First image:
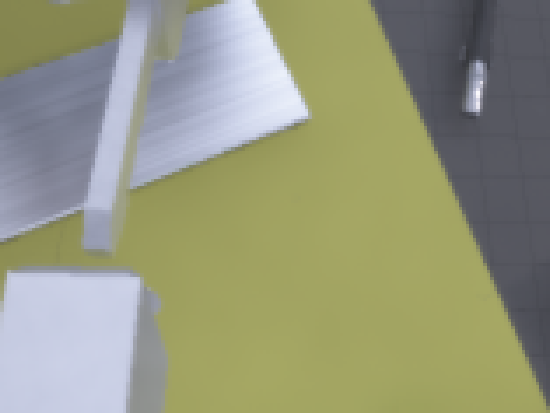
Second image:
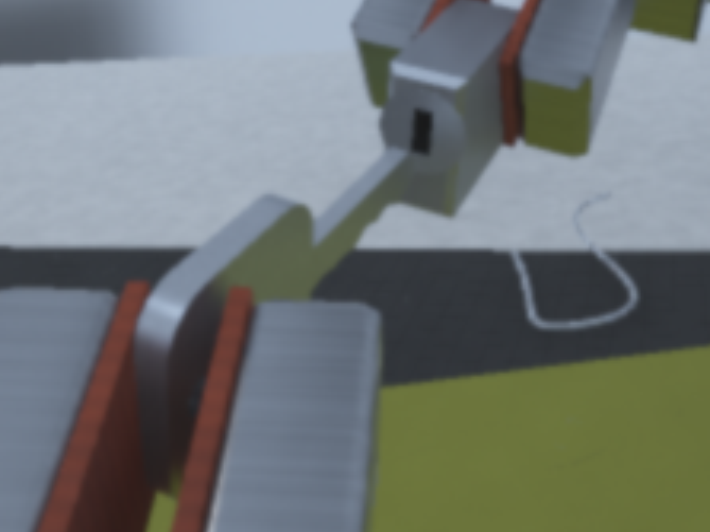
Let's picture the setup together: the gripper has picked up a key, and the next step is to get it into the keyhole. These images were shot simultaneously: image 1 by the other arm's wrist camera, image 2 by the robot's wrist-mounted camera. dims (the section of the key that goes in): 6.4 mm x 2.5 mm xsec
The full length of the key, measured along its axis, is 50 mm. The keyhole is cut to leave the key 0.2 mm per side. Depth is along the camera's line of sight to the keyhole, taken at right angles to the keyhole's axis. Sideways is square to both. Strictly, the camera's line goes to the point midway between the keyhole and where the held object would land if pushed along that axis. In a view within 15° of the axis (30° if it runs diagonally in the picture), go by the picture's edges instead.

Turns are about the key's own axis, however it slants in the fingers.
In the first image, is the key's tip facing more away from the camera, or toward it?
toward
